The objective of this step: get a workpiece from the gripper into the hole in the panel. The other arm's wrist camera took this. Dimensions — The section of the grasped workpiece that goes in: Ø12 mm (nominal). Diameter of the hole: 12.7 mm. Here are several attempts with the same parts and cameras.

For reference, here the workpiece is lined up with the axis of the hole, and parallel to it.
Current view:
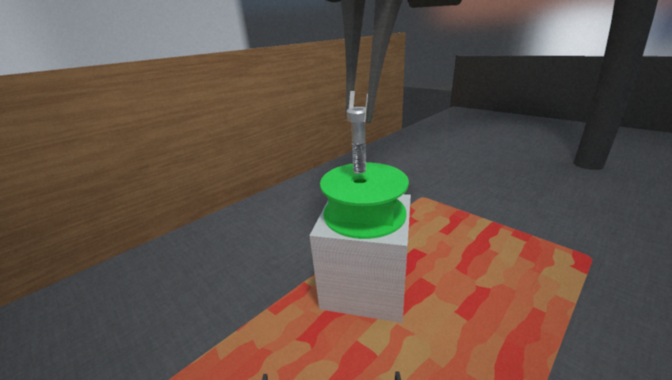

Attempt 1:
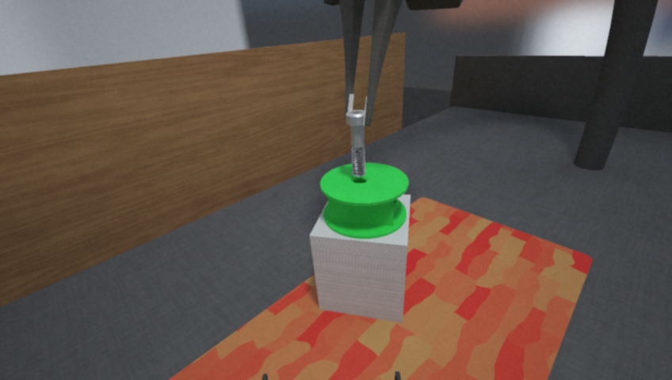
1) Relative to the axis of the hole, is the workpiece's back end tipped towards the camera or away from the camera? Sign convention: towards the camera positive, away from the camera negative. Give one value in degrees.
-0.1
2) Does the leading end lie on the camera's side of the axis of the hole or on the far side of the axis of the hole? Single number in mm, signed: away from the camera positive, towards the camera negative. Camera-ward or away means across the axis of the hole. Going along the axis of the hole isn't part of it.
-1.7
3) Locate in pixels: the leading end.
(358, 174)
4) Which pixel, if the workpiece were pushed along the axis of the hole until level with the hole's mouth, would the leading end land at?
(359, 180)

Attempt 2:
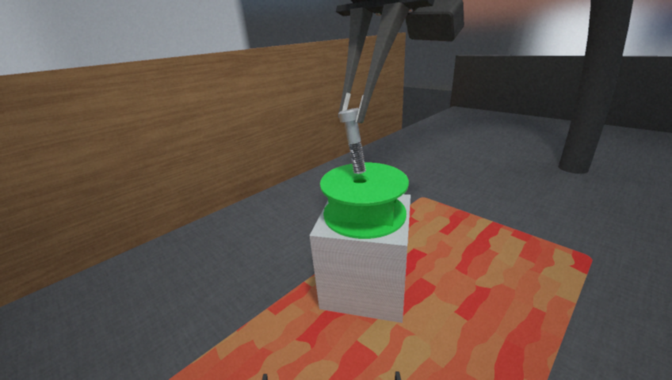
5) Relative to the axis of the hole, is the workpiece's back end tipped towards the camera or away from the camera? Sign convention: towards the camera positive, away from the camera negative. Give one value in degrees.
-9.7
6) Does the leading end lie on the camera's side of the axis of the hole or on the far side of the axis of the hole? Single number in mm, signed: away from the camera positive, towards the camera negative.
2.4
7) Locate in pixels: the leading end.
(359, 172)
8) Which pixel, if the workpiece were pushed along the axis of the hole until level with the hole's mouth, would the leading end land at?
(360, 178)

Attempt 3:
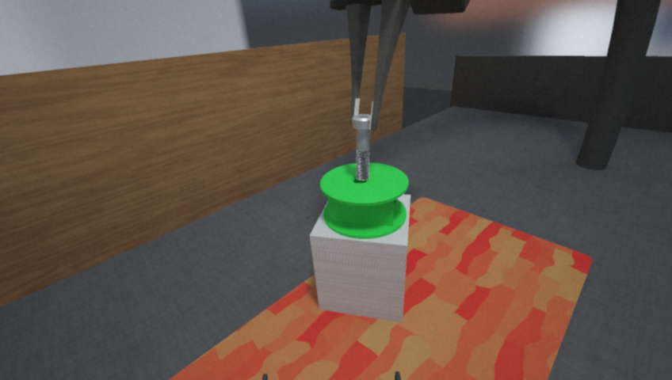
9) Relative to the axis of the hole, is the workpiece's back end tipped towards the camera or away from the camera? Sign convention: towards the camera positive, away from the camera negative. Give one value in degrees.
-1.5
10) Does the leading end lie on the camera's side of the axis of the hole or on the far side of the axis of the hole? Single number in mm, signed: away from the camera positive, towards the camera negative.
-2.4
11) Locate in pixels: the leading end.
(362, 178)
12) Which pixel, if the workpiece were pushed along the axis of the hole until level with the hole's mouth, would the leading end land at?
(362, 180)

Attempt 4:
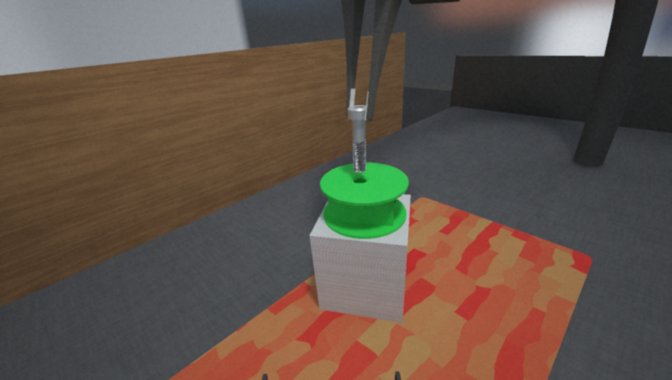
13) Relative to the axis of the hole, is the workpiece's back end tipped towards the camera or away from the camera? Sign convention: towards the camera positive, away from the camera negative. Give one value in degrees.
-2.7
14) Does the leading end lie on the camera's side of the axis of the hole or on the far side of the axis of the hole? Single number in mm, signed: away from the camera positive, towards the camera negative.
0.0
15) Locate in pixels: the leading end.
(359, 170)
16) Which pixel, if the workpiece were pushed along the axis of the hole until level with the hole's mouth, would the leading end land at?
(359, 179)

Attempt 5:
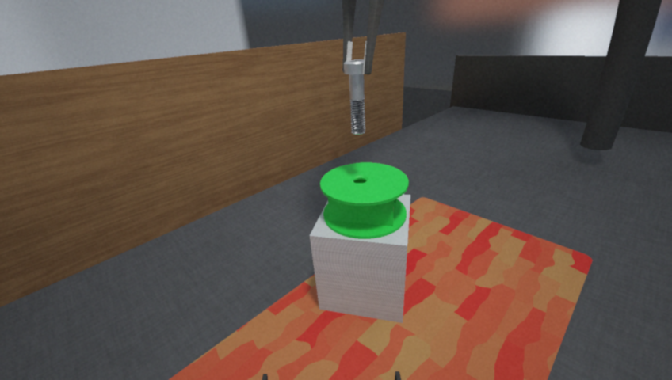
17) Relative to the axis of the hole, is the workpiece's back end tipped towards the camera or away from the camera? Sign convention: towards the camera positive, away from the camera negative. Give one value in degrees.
0.3
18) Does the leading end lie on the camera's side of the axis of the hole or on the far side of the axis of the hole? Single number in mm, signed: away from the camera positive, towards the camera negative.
0.0
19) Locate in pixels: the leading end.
(358, 132)
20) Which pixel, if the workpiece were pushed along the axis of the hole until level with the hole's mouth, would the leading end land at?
(359, 179)

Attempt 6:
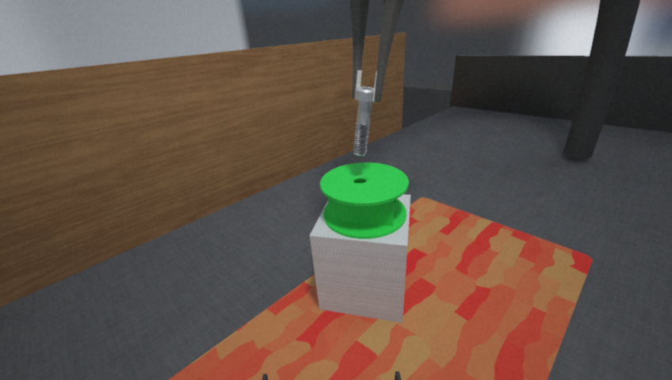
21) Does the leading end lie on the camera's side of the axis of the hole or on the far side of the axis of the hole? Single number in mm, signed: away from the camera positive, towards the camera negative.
4.9
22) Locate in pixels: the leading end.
(359, 153)
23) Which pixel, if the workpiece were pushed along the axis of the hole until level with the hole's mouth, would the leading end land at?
(360, 176)

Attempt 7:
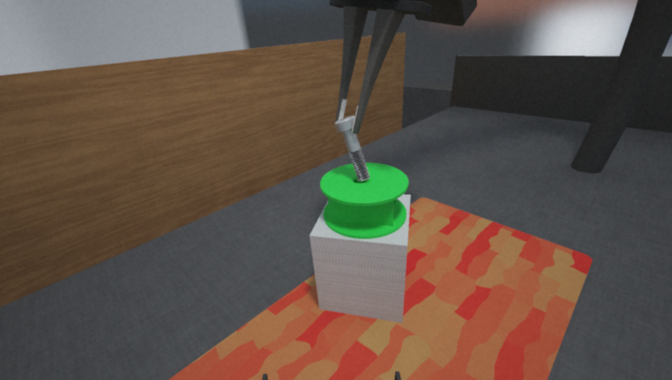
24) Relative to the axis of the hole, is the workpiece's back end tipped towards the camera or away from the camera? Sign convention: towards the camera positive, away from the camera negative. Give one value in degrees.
-9.1
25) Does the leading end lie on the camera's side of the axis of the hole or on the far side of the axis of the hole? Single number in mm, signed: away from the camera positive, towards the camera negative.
-4.0
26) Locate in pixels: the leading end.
(364, 178)
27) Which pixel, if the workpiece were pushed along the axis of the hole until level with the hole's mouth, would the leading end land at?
(364, 181)
